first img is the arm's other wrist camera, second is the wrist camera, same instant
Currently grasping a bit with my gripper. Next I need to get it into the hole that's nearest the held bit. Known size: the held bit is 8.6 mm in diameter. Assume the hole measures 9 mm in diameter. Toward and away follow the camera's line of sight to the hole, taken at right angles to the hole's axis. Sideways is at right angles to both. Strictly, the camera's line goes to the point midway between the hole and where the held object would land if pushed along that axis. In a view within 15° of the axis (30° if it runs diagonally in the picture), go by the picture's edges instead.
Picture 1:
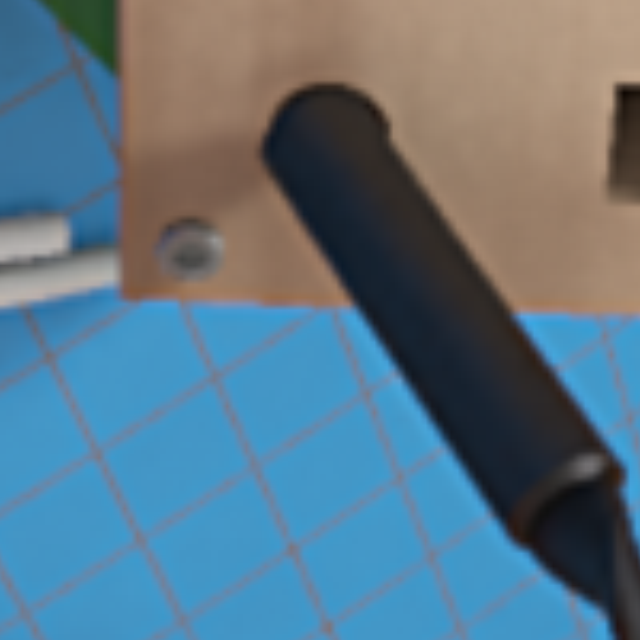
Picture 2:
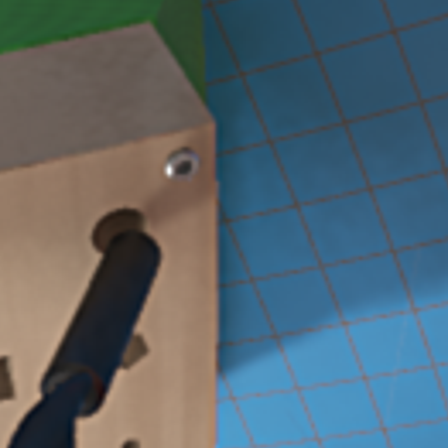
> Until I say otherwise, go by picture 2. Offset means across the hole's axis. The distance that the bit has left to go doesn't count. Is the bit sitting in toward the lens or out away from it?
out
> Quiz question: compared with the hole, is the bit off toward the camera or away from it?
Away from it
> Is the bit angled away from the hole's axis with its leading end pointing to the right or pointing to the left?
right
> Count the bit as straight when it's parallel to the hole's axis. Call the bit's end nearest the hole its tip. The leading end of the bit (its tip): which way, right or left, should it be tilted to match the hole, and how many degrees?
Left, 22°
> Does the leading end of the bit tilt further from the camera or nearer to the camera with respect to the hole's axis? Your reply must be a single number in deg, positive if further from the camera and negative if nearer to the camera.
+19
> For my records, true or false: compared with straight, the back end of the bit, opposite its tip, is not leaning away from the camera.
True
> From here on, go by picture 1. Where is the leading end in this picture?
(309, 128)
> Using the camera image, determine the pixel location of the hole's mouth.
(328, 135)
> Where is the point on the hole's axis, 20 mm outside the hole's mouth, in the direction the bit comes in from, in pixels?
(325, 287)
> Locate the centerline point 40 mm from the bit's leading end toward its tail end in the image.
(580, 523)
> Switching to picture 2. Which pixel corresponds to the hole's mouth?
(120, 232)
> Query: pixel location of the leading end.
(134, 252)
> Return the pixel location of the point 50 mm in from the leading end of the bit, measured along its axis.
(47, 443)
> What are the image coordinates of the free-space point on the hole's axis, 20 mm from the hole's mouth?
(157, 314)
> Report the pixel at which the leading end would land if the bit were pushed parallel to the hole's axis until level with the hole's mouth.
(130, 242)
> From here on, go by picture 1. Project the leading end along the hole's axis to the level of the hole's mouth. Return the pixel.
(310, 109)
